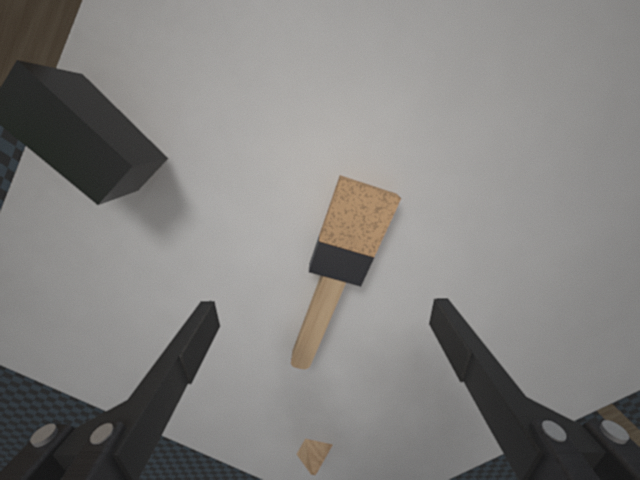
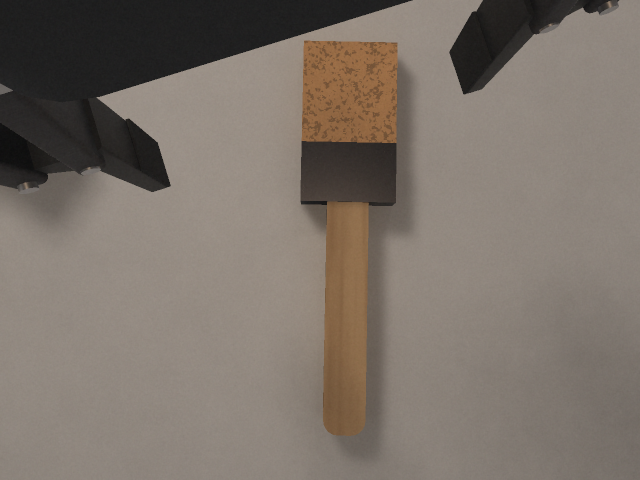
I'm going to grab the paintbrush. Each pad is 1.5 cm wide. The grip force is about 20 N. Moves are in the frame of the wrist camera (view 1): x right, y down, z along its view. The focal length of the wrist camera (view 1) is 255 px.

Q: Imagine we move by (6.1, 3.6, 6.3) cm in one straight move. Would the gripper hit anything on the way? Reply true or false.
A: false

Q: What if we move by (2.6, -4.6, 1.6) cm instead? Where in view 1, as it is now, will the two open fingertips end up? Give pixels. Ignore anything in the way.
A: (278, 219) and (467, 216)

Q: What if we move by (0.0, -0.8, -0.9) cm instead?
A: (209, 300) and (439, 297)

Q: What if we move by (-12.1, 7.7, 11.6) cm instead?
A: (138, 360) and (246, 359)

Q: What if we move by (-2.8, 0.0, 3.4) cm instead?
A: (194, 297) and (360, 295)

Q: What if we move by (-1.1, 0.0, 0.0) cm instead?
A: (194, 313) and (407, 311)

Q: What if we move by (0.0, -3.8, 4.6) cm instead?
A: (246, 236) and (400, 233)

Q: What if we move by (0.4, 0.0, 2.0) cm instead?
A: (239, 303) and (423, 301)

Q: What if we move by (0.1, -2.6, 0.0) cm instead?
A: (220, 260) and (433, 257)
